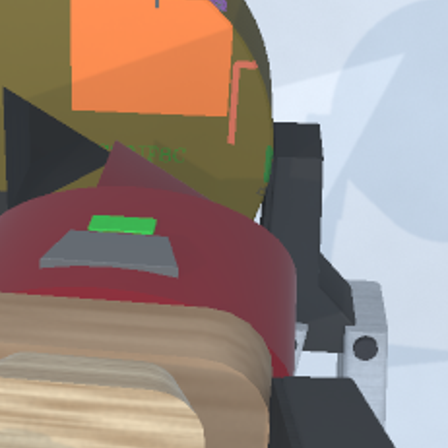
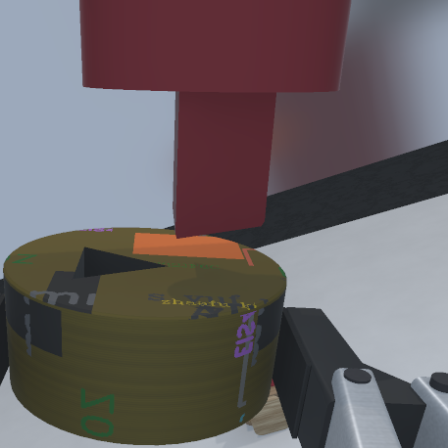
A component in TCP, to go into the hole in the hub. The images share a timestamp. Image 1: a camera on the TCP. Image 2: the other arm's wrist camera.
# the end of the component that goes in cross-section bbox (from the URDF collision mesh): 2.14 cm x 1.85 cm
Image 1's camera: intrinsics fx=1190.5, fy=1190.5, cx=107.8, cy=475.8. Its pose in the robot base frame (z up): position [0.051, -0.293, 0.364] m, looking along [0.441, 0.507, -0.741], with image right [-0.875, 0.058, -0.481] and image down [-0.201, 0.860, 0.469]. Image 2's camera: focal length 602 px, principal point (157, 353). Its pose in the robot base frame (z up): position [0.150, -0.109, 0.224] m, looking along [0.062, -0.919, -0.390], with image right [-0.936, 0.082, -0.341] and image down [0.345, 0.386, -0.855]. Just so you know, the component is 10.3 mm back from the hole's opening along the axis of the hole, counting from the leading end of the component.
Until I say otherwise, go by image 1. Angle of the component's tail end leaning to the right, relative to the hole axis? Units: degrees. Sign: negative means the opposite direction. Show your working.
Tip at (152, 204)
50 mm back along its center line: (109, 351)
If it were straight, that would be at (125, 351)
The difference has a component of 14.5 px to the left
At about 7.72 px/mm, that's 14.5 / 7.72 = 1.9 mm
Its tail end leans asin(1.9 / 50) = 2° that way, so its tip points to the right
So: -2

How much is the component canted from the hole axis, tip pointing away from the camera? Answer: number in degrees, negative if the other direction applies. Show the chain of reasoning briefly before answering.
If it were straight, the component would be seen about 22° from end-on
It's seen about 23° from end-on
Its tail end leans 23 - 22 = 1° further from the camera, so its tip points nearer to the camera
So: -1

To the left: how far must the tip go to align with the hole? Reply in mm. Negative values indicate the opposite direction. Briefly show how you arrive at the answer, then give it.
Tip at (152, 204), hole at (43, 154)
Gap along the axis ≈ 10.3 mm
Pushed straight in, it lands at (157, 181)
Its miss has a component of 116.8 px to the right
Scale that way ≈ 5.89 px/mm
Offset = 116.8 / 5.89 = 19.8 mm
So: 19.8
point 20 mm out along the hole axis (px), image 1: (24, 198)
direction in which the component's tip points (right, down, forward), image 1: [0.14, -0.57, 0.81]
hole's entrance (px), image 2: (108, 263)
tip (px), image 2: (203, 225)
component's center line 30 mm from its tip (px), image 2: (211, 63)
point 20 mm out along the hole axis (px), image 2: (110, 168)
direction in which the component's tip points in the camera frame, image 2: [-0.01, 0.89, 0.45]
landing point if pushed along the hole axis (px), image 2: (199, 273)
